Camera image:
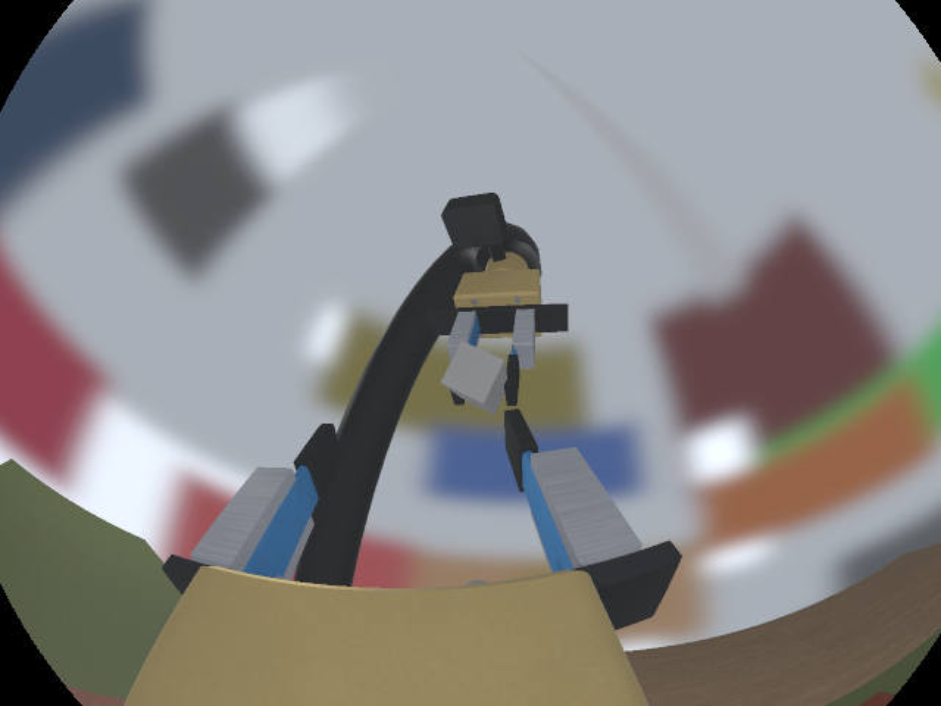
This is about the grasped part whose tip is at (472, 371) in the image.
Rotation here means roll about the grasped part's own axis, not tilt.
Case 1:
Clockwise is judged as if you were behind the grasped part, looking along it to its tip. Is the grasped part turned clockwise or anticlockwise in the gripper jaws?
anticlockwise
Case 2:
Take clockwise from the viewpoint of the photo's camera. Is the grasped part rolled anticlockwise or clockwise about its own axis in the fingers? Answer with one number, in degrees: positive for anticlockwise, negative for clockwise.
-24
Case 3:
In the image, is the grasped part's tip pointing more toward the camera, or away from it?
toward
